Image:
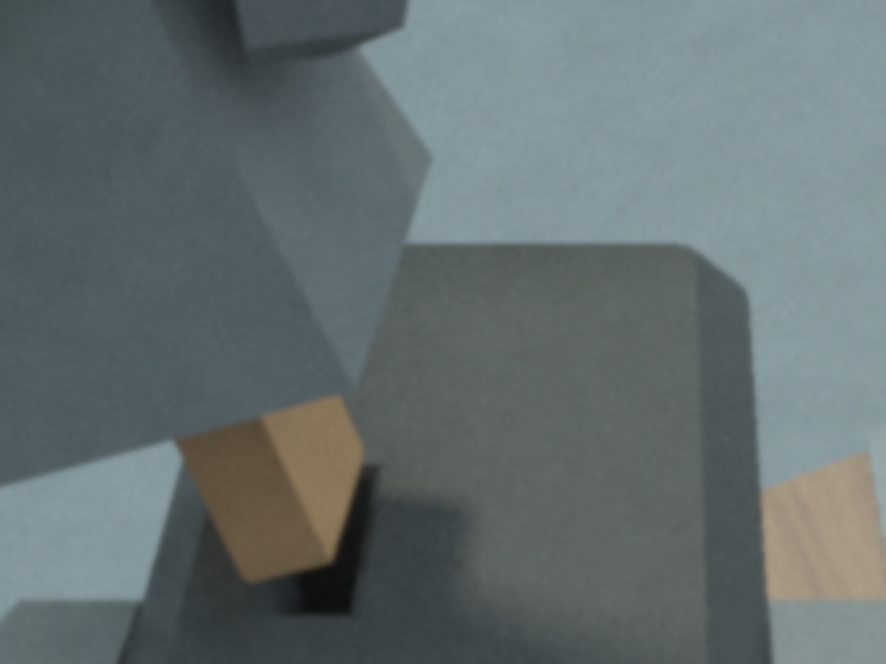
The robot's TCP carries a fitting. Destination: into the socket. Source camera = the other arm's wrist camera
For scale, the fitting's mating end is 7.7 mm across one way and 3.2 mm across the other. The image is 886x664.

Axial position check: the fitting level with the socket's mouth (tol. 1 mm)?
yes
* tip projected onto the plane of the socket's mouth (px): (312, 539)
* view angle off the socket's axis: 52°
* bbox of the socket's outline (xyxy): [249, 470, 373, 608]

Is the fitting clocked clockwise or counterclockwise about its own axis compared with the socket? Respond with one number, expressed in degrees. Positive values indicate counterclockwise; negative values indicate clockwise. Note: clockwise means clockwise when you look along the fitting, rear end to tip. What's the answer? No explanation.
-1
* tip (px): (308, 517)
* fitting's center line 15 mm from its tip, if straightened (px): (247, 125)
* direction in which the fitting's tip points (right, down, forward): [0.30, 0.75, 0.59]

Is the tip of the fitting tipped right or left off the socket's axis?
right

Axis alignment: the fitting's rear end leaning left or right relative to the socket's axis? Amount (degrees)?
left, 15°
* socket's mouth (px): (313, 536)

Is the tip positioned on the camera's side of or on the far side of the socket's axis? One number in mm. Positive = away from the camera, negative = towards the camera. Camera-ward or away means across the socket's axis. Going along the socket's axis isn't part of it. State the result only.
0

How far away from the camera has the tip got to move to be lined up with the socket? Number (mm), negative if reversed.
0
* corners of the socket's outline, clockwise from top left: (280, 470), (373, 470), (350, 608), (249, 608)
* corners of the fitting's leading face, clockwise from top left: (287, 474), (365, 454), (331, 564), (247, 586)

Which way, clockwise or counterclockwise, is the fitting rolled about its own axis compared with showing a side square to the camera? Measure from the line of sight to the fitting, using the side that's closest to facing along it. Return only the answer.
clockwise
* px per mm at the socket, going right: 27.9

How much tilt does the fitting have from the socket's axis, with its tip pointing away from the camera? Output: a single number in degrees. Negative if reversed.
-11

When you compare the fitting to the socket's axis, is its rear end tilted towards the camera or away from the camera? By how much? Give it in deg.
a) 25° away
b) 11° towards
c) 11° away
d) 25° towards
c
